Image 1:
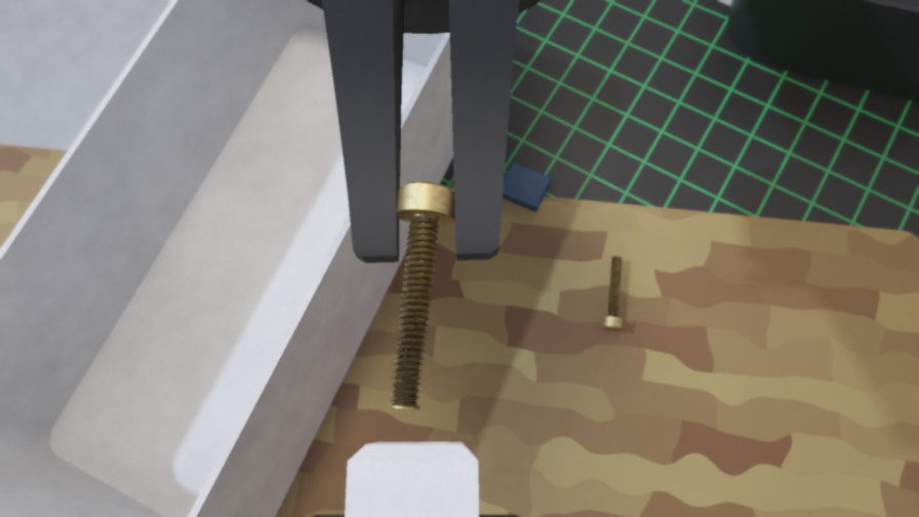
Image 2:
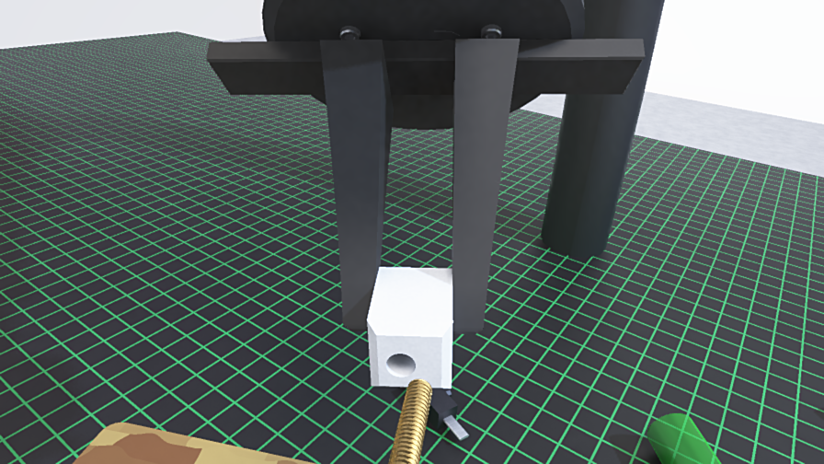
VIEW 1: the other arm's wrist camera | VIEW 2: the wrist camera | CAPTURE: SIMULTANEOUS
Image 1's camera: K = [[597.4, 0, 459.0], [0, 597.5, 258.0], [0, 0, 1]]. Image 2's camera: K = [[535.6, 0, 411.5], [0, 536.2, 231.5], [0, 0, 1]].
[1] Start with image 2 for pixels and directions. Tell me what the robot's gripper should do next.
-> Tilt the held bolt's rear end 6 degrees to the right and 3 degrees away from the viewer, pivoting on its leading end. Move the held bolt 0.42 cm to the left and 0.10 cm toward the viewer. Then slide it straight in.
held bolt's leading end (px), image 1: [404, 408]
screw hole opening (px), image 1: [430, 443]
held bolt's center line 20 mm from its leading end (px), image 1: [418, 278]
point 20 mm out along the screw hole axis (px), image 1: [432, 307]
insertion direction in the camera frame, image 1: [0.00, 0.96, -0.27]
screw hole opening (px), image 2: [400, 365]
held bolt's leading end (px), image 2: [420, 388]
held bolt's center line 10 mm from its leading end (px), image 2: [412, 425]
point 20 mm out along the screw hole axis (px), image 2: [391, 444]
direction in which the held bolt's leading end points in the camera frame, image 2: [0.15, -0.39, 0.91]
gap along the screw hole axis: 0.49 cm
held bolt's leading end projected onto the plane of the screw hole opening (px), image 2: [421, 371]
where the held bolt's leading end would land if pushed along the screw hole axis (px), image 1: [403, 442]
